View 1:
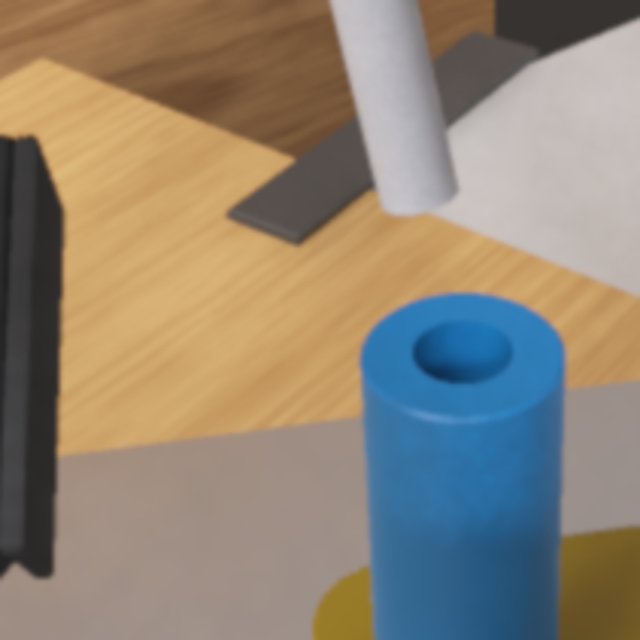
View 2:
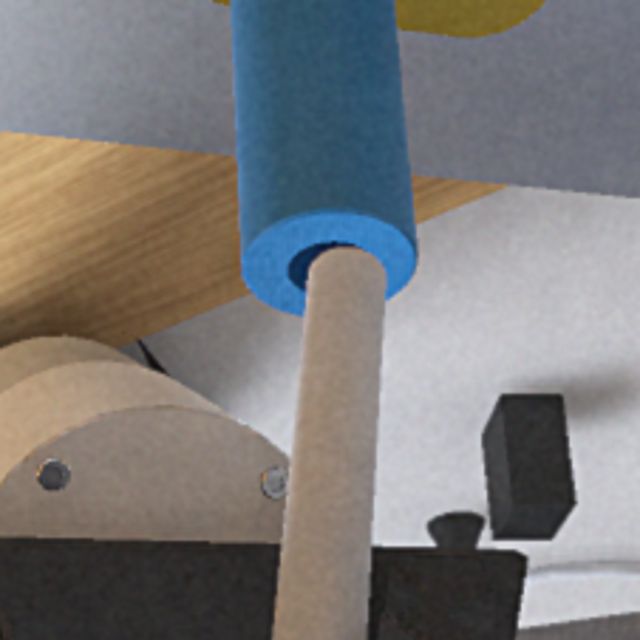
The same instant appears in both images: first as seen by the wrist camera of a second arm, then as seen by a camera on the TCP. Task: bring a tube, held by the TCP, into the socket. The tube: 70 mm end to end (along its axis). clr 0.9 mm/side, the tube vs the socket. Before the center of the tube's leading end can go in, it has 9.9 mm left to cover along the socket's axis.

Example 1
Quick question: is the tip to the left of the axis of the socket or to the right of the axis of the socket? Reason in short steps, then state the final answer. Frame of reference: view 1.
Tip at (420, 196), socket at (462, 351)
Gap along the axis ≈ 9.9 mm
Pushed straight in, it lands at (422, 280)
Its miss has a component of 38.7 px to the left
Scale that way ≈ 10.38 px/mm
Offset = 38.7 / 10.38 = 3.7 mm
Answer: left
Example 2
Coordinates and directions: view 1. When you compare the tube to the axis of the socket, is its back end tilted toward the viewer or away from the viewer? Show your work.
If it were straight, the tube would be seen about 57° from end-on
It's seen about 66° from end-on
Its back end leans 66 - 57 = 9° away from the viewer, so its tip points toward the viewer
Answer: away
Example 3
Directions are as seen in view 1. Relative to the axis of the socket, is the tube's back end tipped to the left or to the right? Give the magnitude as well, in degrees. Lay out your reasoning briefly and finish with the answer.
Tip at (420, 196)
10 mm back along its center line: (397, 101)
If it were straight, that would be at (418, 105)
The difference has a component of 20.5 px to the left
At about 10.72 px/mm, that's 20.5 / 10.72 = 1.9 mm
Its back end leans asin(1.9 / 10) = 11° that way, so its tip points to the right
Answer: 11 deg left
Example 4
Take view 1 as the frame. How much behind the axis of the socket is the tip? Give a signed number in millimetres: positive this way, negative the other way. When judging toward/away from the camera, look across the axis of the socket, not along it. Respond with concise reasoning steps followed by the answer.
View 1: tip at (420, 196), socket at (462, 351)
View 2: tip at (347, 278), socket at (330, 268)
Let g be the gap along the axis, d the offset away from view 1's camera, and s the offset to the right in view 1
s ≈ -3.7 mm
In view 1 it looks 14.8 mm out along the axis: 0.78 g + 0.62 d + 0.01 s = 14.8
In view 2 it looks 1.0 mm out along the axis: 0.81 g - 0.53 d + 0.26 s = 1.0
Solving: g = 9.9 mm, d = 11.5 mm
Answer: 11.5
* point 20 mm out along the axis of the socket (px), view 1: (460, 170)
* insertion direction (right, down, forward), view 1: [0.01, 0.84, 0.54]
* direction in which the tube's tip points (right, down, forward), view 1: [0.21, 0.90, 0.39]
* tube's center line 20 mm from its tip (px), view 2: (335, 432)
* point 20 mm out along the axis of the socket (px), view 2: (341, 430)
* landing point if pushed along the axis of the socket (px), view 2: (341, 195)
